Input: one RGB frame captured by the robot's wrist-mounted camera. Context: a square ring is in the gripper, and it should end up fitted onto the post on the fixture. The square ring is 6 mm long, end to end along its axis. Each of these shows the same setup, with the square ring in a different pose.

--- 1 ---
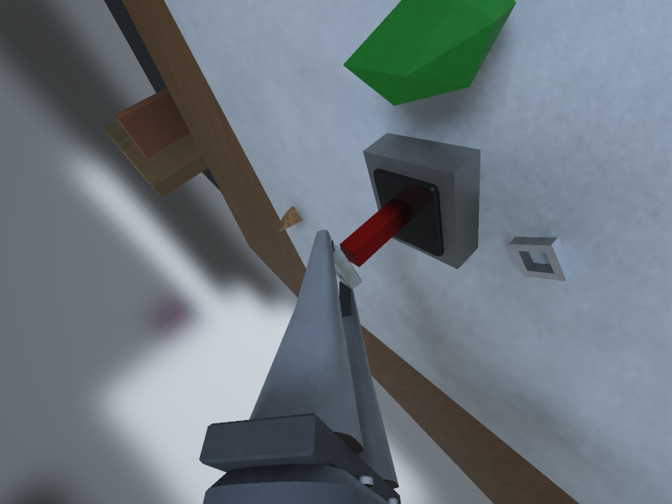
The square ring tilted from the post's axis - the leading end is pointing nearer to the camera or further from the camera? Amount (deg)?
9 deg nearer

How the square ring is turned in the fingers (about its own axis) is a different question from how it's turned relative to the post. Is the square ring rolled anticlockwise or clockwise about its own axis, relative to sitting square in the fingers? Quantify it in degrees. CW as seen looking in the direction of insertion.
31 deg anticlockwise

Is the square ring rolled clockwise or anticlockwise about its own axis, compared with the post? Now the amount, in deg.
32 deg anticlockwise
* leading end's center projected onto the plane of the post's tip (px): (350, 256)
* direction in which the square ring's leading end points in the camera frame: [0.80, -0.58, 0.15]

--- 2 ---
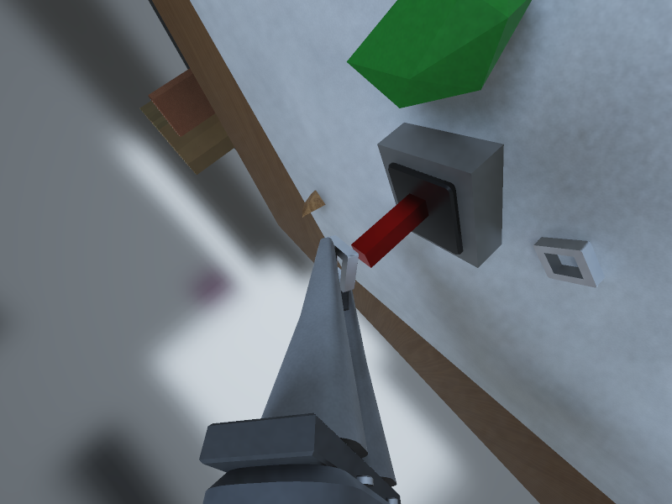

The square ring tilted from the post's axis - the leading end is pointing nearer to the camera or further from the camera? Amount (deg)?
23 deg further

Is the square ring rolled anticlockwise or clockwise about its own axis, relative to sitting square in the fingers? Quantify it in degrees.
0 deg

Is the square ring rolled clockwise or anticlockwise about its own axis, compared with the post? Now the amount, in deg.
0 deg
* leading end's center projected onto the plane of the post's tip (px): (355, 252)
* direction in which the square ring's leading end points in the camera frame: [0.84, -0.21, 0.50]

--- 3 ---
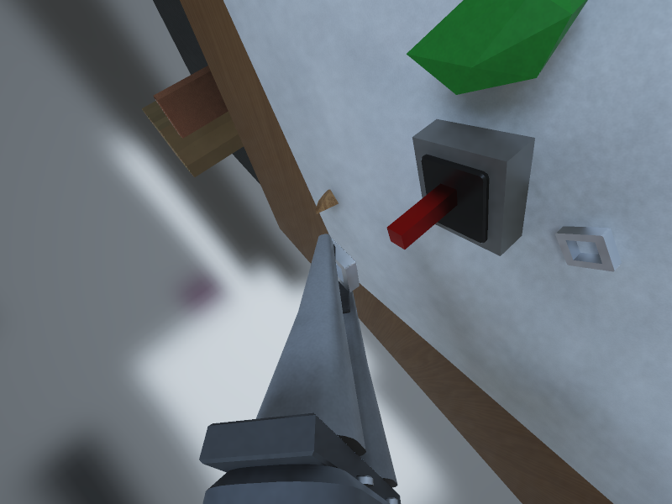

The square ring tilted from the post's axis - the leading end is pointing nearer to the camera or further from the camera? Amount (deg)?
4 deg further

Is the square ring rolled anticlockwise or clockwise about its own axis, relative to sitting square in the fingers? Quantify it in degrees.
9 deg clockwise

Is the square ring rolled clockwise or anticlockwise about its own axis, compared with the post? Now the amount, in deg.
9 deg clockwise
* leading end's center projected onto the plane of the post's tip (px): (388, 226)
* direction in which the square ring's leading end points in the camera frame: [0.81, -0.52, 0.28]

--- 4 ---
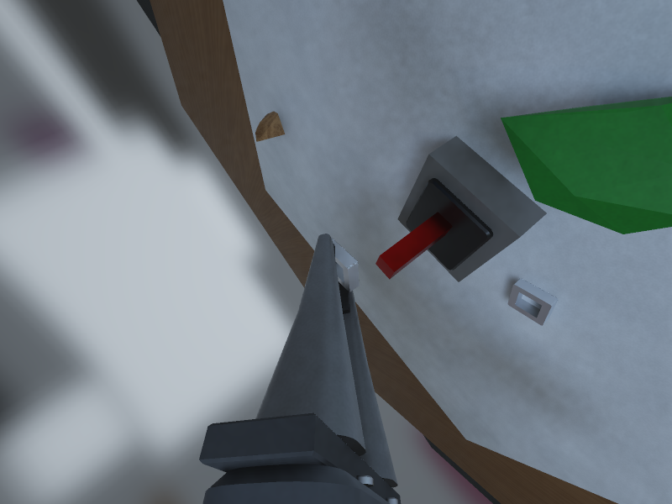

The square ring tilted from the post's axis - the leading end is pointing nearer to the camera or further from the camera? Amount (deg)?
3 deg further

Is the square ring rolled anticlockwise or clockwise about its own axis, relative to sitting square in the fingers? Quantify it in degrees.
12 deg clockwise

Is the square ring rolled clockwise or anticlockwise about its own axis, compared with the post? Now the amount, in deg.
17 deg anticlockwise
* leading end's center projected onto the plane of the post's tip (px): (365, 247)
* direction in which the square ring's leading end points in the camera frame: [0.79, -0.52, 0.33]

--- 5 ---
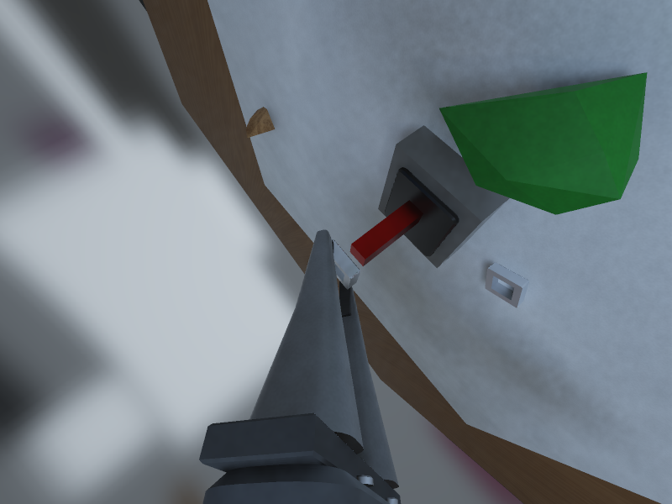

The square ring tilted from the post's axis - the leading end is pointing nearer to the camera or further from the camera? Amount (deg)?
0 deg

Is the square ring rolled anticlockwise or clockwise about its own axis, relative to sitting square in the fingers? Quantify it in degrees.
31 deg clockwise

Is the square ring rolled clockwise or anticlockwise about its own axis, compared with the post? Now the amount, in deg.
2 deg clockwise
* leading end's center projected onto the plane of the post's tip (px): (357, 251)
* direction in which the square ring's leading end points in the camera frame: [0.78, -0.58, 0.25]

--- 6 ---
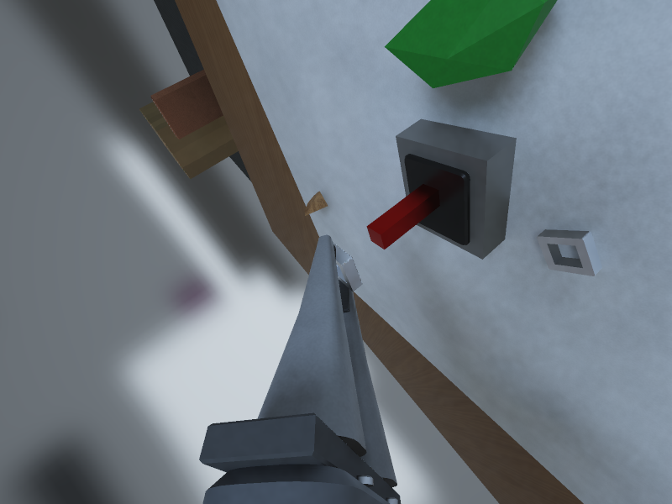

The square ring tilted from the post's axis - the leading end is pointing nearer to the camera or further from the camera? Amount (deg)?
0 deg

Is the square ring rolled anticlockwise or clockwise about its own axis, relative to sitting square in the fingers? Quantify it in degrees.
0 deg

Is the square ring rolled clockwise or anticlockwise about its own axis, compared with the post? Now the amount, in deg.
0 deg
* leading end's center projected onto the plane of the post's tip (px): (375, 238)
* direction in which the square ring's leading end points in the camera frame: [0.77, -0.58, 0.25]
